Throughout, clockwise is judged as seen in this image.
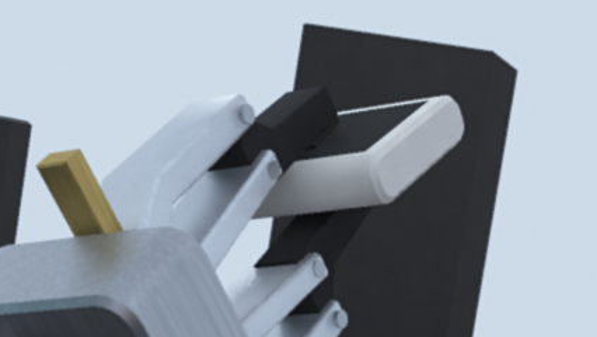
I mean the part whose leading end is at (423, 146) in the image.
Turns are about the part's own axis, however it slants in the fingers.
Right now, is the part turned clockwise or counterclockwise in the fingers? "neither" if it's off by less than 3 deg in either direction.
clockwise
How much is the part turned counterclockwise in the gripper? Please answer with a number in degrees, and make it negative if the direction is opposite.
-8
